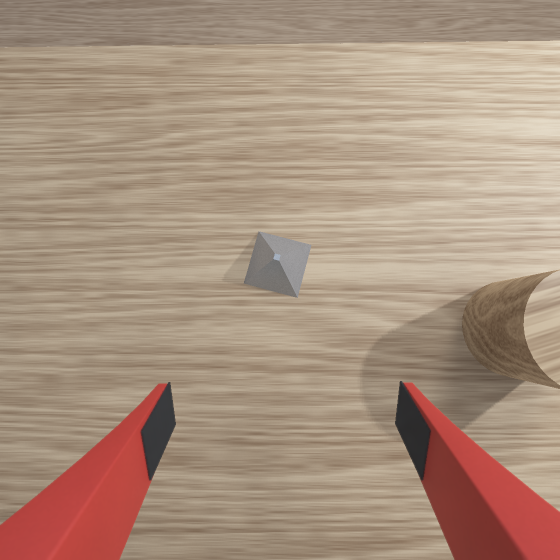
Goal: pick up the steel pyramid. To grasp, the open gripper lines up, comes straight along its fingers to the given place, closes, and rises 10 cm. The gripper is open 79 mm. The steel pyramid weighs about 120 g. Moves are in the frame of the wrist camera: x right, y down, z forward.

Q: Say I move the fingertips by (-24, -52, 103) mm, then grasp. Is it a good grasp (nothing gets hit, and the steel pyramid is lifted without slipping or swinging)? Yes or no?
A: No
